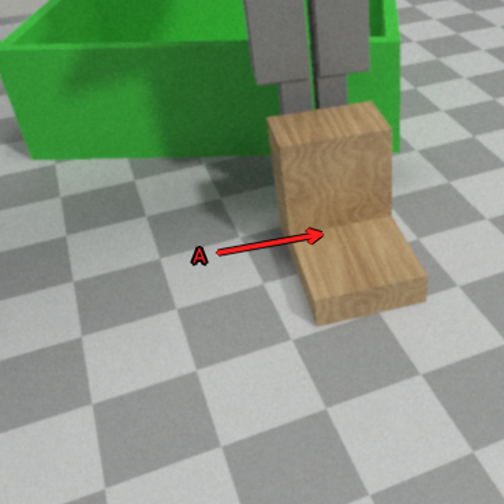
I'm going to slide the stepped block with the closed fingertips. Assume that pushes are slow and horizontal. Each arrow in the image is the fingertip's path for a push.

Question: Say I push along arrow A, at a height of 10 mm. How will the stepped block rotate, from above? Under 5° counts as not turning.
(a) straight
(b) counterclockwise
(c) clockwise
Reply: a
